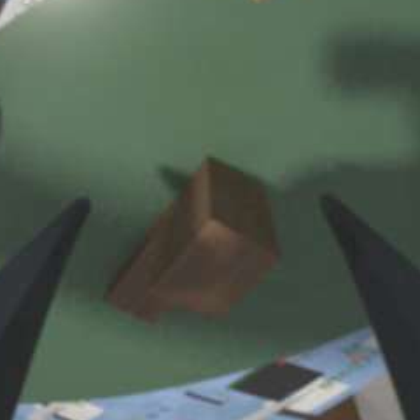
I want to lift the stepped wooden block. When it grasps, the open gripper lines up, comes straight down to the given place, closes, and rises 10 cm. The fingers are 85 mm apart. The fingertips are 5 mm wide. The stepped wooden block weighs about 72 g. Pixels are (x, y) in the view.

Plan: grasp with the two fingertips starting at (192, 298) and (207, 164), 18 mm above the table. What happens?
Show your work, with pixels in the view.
Way in: clear.
The fingers overlap it by 37 mm from their tips.
Width at the pads: 53 mm
Once gripped, the pads press on it about 15° from head-on.
Weight: about 72 g
Center of mass: (194, 249), 16 mm horizontally from the middle of where it's gripped
The pads can hold that.
Answer: It's held firmly, and lifts cleanly.
